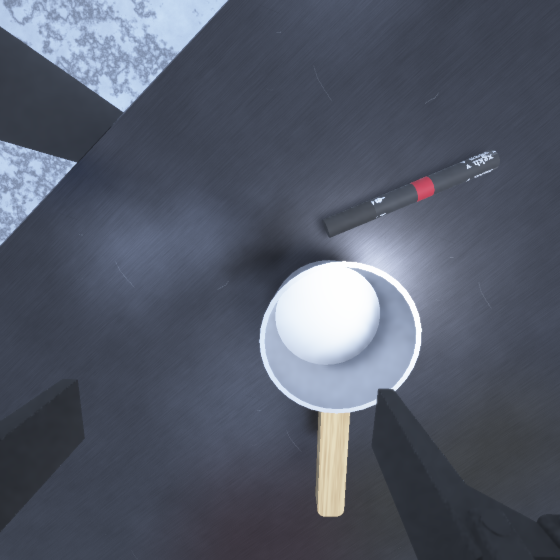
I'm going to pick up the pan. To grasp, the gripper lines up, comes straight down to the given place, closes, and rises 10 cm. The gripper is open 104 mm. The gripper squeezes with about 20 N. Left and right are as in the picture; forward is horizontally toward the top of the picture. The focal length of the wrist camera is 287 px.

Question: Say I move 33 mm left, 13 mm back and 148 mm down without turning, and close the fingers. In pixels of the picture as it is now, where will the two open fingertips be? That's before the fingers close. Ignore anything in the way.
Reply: [160, 312] and [280, 316]

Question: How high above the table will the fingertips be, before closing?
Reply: 11 mm

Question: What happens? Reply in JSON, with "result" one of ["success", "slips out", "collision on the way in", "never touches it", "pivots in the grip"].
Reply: {"result": "success"}

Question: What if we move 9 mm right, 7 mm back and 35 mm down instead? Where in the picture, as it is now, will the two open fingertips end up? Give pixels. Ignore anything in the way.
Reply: [151, 376] and [368, 382]

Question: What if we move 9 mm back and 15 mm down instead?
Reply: [109, 405] and [361, 413]

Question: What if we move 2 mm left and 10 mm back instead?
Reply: [80, 433] and [368, 441]
